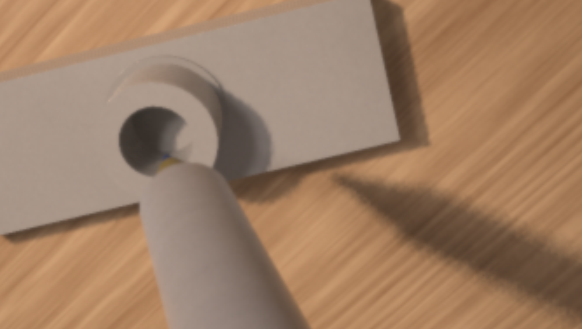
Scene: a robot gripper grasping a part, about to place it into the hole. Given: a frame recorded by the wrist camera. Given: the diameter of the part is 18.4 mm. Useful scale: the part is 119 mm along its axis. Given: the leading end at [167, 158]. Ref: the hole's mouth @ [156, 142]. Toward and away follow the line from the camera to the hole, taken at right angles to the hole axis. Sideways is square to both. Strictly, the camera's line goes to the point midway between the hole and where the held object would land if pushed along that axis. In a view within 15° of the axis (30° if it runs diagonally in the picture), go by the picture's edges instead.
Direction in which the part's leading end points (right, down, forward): [-0.26, -0.28, 0.93]
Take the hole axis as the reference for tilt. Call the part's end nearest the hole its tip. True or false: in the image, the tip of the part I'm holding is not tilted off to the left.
False
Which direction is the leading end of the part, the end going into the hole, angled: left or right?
left
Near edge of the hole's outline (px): [169, 109]
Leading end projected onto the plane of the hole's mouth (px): [179, 125]
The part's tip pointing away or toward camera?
away
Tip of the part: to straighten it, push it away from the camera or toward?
Toward
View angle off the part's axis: 19°
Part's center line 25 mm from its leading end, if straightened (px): [152, 198]
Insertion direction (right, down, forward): [-0.02, -0.29, 0.96]
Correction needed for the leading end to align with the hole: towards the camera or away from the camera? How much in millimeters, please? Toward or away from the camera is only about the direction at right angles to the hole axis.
6.7 mm away
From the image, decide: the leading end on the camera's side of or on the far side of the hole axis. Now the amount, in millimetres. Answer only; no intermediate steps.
6.7 mm to the camera's side
